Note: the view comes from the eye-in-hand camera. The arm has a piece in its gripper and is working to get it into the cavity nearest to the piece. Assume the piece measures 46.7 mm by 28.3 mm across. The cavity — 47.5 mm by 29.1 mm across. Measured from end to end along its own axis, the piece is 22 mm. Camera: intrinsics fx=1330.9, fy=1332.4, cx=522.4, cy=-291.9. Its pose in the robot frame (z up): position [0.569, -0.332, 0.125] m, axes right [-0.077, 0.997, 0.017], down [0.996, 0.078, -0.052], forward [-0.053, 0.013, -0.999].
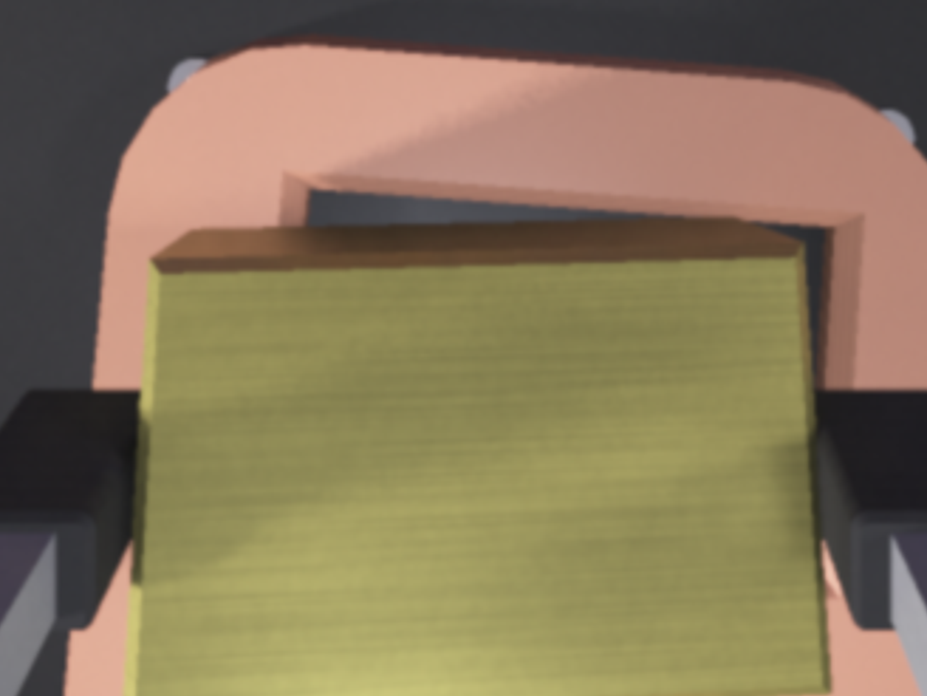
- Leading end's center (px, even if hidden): (468, 401)
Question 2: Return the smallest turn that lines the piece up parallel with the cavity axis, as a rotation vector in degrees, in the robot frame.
[3, 13, 0]
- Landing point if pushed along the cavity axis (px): (469, 376)
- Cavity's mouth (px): (560, 383)
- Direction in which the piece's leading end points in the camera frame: [-0.09, 0.27, 0.96]
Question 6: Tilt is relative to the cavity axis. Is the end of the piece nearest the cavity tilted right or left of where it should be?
left
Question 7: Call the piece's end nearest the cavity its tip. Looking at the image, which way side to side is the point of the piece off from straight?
Left
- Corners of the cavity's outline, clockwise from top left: (303, 195), (840, 234), (819, 573), (274, 535)
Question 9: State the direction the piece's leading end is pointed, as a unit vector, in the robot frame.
[0.23, -0.06, -0.97]
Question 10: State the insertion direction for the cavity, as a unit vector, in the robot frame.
[0.00, 0.00, -1.00]
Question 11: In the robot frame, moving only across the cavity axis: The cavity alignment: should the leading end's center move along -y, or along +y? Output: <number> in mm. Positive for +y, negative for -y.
8.0
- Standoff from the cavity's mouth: 4.8 mm
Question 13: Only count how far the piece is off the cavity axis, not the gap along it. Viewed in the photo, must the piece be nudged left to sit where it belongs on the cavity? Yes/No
No
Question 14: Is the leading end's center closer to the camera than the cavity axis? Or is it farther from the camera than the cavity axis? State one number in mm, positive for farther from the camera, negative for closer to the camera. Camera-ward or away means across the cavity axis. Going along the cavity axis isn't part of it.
-0.9
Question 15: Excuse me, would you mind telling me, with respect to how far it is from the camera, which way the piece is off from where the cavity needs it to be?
Too near the camera
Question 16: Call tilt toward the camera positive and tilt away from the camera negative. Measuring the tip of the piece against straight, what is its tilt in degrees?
-13°
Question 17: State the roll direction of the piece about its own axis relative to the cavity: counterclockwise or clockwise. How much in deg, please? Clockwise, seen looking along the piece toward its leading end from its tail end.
Counterclockwise, 4°
